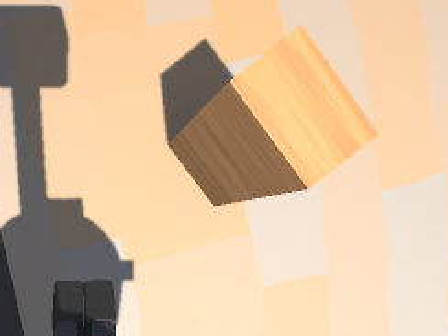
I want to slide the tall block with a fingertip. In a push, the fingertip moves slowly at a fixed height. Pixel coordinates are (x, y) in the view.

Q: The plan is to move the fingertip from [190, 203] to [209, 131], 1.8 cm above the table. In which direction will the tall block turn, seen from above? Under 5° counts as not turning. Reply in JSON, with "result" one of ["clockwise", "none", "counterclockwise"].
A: {"result": "clockwise"}
